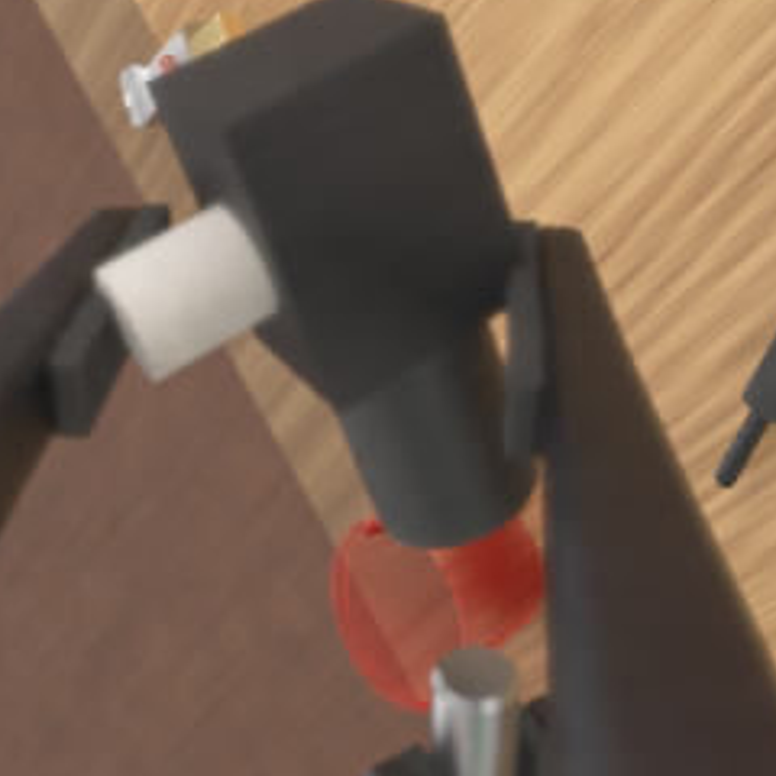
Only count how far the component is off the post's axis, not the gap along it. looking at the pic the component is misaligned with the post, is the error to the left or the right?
to the left
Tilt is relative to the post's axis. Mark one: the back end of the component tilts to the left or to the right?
left
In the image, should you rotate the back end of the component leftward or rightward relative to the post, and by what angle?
Rightward, 18.7°
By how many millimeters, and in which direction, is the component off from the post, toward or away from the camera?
6.9 mm away from the camera
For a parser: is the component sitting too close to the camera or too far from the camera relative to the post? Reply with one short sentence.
It is too far from the camera.
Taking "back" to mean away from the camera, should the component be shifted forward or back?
forward
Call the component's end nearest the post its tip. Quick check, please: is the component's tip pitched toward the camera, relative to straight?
No
